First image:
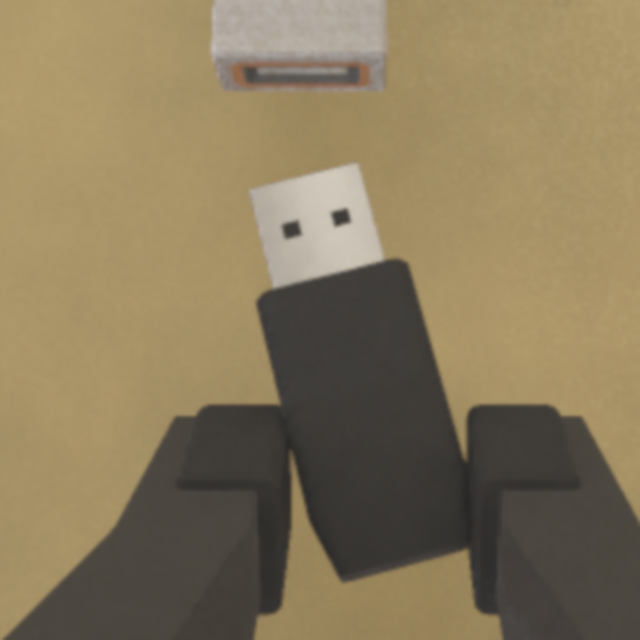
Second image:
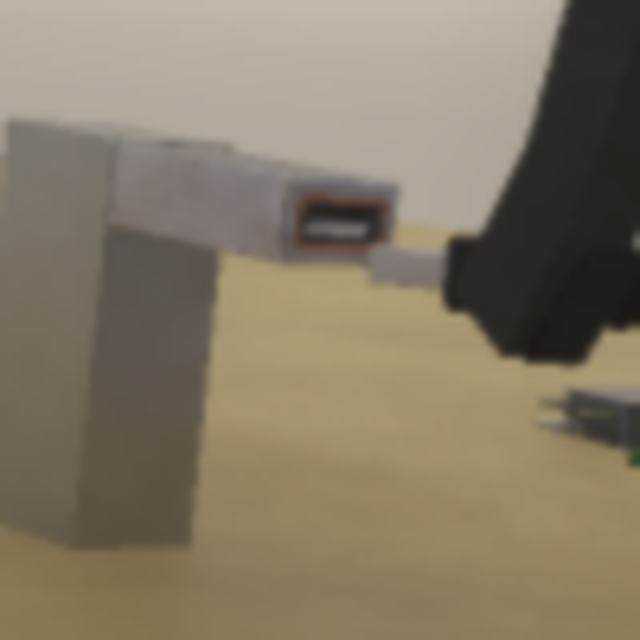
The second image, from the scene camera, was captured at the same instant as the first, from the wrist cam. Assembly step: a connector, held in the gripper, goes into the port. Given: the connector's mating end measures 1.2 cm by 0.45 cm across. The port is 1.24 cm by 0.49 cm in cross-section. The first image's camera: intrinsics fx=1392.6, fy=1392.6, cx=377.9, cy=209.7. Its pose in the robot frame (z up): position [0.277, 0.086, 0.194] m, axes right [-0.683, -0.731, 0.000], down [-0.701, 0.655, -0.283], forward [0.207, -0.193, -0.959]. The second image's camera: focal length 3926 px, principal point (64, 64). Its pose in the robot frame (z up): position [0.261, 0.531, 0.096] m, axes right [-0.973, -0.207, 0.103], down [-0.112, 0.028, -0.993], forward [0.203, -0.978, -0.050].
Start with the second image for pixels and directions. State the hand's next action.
Tilt the connector's back end 5° down in the image and 14° closer to the camera, pivoting on its tip. Move the connector 3.4 mm up in the image and 0.8 mm closer to the camera. Then push it straight in.
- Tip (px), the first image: (304, 181)
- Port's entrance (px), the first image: (301, 74)
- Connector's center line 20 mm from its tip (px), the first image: (351, 358)
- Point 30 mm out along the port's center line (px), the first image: (296, 353)
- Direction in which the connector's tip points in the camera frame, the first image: [-0.26, -0.91, 0.33]
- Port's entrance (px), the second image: (341, 223)
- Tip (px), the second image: (396, 264)
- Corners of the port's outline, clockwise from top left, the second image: (303, 201), (382, 205), (377, 244), (299, 241)
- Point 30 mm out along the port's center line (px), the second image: (502, 257)
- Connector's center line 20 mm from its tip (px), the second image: (536, 279)
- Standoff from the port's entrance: 10.9 mm
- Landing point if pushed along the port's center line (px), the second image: (339, 251)
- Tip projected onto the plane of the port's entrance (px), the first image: (306, 86)
